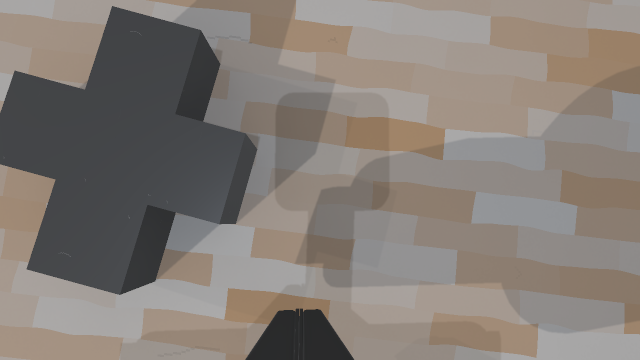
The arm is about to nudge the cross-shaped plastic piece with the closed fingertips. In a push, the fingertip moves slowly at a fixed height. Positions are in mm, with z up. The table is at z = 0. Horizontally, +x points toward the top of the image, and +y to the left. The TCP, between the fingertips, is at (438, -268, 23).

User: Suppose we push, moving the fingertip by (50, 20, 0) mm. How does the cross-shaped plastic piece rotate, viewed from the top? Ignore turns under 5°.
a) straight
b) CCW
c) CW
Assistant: b
